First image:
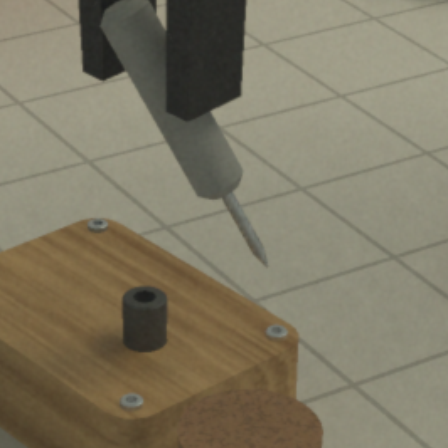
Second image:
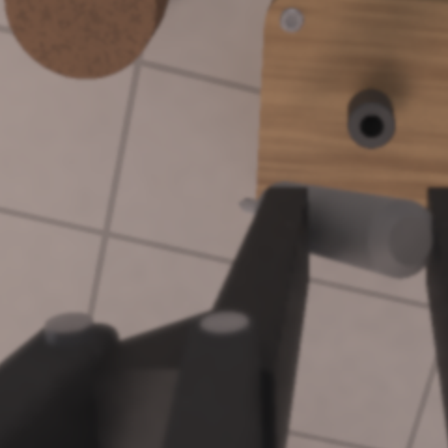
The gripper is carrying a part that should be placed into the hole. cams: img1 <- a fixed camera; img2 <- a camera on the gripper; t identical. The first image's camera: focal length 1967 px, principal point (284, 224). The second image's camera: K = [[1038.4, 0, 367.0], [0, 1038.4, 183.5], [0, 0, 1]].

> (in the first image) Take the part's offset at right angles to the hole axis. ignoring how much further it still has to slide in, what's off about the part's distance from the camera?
it's too close

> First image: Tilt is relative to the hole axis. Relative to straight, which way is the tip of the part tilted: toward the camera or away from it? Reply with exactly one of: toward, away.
toward

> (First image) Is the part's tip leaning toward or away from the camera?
It's leaning toward the camera.

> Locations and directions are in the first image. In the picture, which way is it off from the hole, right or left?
right

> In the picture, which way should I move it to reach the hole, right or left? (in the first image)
left

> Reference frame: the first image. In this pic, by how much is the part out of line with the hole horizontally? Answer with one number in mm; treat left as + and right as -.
-25.4 mm

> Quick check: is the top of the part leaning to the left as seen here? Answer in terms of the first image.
Yes.
